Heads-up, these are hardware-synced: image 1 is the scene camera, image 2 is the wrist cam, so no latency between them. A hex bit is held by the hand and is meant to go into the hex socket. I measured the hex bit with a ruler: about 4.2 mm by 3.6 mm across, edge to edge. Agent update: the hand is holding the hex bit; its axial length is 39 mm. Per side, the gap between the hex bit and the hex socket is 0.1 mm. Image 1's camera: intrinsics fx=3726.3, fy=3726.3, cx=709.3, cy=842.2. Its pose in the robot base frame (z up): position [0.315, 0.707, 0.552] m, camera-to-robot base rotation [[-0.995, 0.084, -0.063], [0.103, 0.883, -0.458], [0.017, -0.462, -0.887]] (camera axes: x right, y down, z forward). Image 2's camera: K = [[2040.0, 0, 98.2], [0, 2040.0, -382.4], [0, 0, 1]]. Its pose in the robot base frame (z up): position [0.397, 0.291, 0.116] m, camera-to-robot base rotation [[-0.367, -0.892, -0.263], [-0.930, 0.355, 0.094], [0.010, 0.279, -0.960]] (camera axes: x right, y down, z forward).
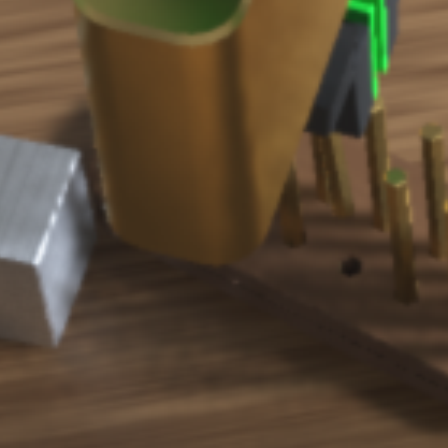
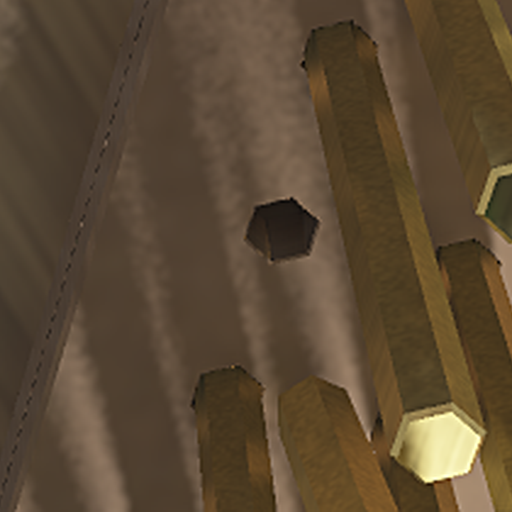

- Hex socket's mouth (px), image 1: [350, 266]
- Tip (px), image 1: [344, 211]
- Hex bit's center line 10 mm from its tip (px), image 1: [336, 169]
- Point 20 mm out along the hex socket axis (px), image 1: [342, 197]
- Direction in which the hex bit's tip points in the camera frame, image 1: [0.06, 0.57, 0.82]
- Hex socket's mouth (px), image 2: [282, 230]
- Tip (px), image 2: [311, 408]
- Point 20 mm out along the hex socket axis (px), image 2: [320, 457]
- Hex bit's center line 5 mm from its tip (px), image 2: [333, 464]
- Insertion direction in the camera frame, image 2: [-0.01, -0.28, 0.96]
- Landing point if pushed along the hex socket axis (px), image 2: [281, 231]
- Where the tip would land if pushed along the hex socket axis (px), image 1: [350, 266]
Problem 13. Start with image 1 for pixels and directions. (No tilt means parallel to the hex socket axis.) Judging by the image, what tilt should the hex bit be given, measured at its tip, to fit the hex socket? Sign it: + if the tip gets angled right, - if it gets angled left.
-3°
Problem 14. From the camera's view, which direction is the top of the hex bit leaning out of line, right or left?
Left
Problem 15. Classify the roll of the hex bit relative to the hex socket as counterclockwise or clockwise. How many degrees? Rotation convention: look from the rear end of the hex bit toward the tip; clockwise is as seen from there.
16° counterclockwise
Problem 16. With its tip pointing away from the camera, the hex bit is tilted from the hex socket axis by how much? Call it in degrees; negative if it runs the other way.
-8
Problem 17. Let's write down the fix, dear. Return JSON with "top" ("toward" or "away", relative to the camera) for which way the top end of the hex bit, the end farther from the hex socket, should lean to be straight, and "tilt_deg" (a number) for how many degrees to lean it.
{"top": "toward", "tilt_deg": 8}
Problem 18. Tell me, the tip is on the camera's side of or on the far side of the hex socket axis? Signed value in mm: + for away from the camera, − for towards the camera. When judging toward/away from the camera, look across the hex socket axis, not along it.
0.0
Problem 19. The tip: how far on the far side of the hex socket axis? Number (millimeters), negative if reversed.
0.0
